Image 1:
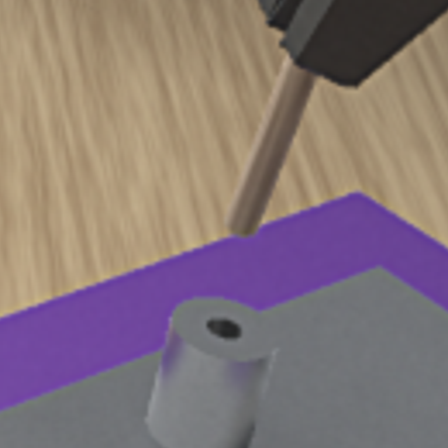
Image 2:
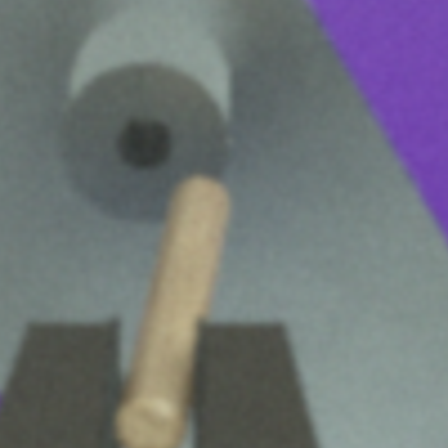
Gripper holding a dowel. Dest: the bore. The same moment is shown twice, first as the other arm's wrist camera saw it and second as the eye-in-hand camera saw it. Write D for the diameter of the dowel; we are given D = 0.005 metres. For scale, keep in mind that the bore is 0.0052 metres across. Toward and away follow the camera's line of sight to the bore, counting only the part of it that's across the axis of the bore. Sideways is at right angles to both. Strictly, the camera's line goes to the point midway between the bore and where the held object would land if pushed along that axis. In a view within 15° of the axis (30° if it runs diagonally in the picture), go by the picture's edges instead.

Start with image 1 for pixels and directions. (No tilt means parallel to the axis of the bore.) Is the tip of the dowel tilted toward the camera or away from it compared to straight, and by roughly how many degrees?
Away from the camera, 2.6°

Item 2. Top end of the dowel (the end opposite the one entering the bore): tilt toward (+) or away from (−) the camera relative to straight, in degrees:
2.6°

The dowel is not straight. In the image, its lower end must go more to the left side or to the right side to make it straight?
right

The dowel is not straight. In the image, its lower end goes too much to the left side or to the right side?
left

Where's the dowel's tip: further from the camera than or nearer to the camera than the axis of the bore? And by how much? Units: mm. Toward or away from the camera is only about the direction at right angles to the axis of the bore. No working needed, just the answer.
5 mm further

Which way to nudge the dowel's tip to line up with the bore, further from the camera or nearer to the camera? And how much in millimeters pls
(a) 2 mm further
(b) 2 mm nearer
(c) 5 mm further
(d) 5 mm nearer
d
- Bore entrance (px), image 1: [224, 328]
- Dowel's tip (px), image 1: [239, 229]
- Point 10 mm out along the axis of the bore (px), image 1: [239, 272]
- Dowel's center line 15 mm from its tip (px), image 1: [270, 147]
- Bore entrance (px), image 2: [144, 143]
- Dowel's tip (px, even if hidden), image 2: [201, 201]
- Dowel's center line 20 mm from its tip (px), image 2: [178, 304]
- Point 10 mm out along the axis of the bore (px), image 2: [140, 179]
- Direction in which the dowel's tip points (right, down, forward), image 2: [0.08, -0.37, 0.93]
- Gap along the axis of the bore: 14 mm
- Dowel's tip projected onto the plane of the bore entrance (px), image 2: [202, 150]
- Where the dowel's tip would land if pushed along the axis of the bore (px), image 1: [219, 307]
